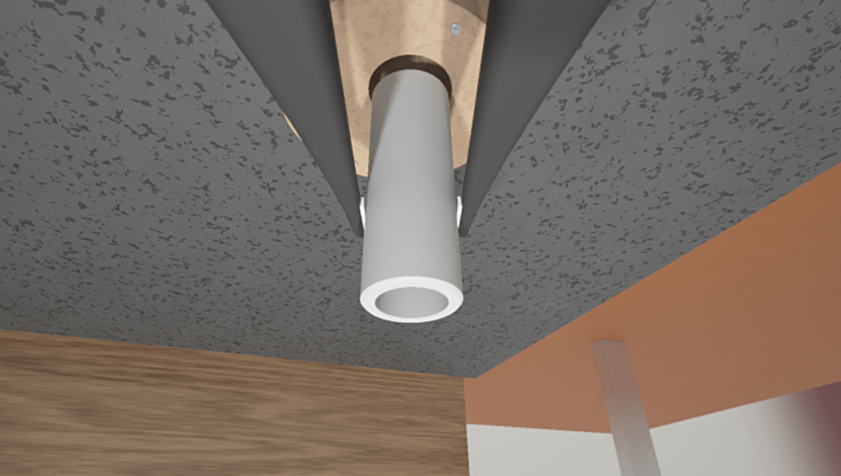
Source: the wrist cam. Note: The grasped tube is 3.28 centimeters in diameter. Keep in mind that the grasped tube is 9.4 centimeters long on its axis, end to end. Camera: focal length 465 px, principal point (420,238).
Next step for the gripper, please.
It's lined up and straight, so guide it straight in.
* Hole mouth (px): (410,91)
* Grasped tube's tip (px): (410,101)
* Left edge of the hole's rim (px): (368,91)
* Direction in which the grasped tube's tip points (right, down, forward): [-0.02, -0.84, 0.54]
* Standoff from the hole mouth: 6 mm
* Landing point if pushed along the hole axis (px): (410,91)
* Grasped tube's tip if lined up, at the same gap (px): (410,101)
